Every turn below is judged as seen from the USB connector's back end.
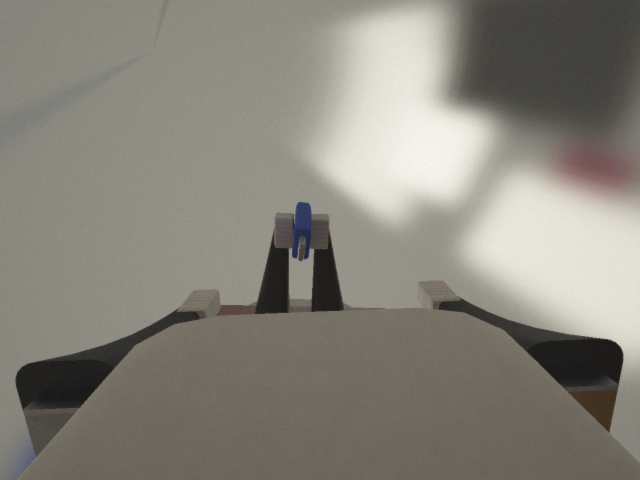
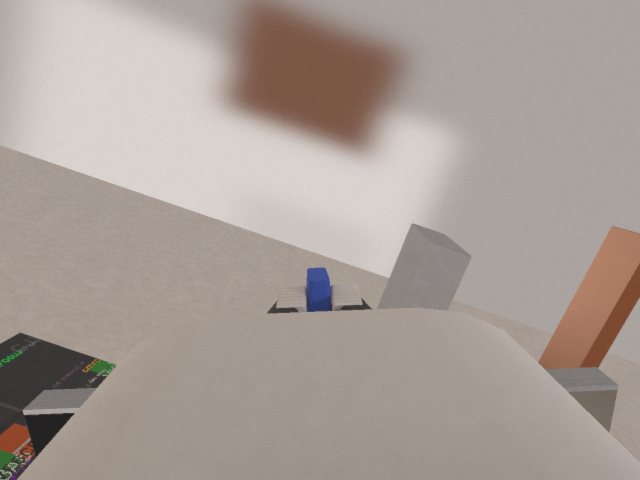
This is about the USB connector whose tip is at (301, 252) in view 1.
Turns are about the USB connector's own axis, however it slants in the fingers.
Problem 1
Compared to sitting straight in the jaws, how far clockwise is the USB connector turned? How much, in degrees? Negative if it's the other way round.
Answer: -5
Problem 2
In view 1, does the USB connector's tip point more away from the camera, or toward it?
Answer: Toward
